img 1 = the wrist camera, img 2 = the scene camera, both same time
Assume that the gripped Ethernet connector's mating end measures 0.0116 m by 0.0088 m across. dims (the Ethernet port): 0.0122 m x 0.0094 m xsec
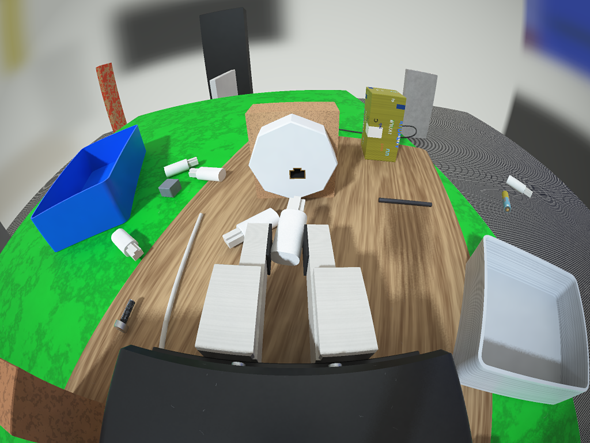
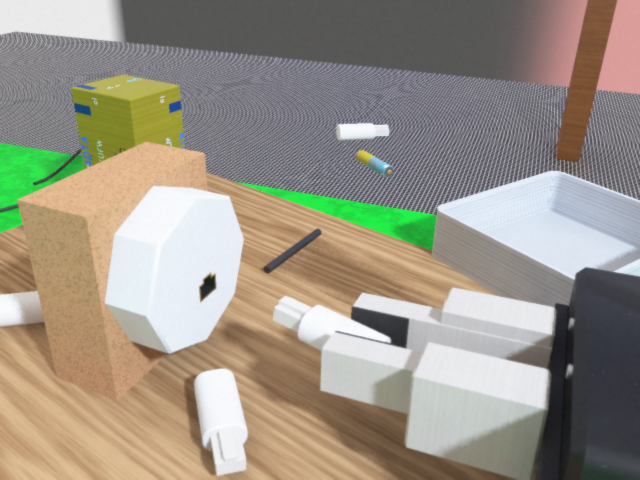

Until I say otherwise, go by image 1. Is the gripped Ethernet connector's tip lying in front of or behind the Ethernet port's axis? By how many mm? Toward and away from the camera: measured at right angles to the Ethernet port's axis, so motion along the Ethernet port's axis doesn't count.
behind, 0.6 mm
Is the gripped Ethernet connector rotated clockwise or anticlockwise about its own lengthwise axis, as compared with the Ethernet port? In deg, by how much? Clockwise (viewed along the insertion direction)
clockwise, 4°
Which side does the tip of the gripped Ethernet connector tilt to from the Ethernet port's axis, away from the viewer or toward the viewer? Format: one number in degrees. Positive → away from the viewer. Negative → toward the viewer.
-6
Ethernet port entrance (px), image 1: (297, 174)
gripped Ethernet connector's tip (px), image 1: (297, 201)
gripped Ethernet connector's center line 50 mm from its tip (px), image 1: (284, 258)
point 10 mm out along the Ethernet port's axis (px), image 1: (297, 180)
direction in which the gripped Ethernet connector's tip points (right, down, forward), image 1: [0.16, -0.73, 0.67]
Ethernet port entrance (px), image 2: (207, 287)
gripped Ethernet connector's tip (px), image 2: (280, 308)
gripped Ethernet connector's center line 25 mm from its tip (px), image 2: (328, 331)
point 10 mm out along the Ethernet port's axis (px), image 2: (226, 292)
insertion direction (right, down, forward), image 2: [-0.91, -0.21, 0.35]
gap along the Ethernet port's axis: 37.8 mm
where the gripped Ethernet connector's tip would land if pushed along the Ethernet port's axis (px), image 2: (208, 287)
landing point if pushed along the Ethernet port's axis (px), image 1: (298, 175)
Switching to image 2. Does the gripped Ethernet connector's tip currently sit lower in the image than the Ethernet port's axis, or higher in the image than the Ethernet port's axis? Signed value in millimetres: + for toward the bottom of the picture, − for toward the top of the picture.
0.1
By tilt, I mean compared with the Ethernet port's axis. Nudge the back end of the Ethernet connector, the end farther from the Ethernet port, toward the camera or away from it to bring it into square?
Away from it
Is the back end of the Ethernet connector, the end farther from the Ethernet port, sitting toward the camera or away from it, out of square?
Toward the camera
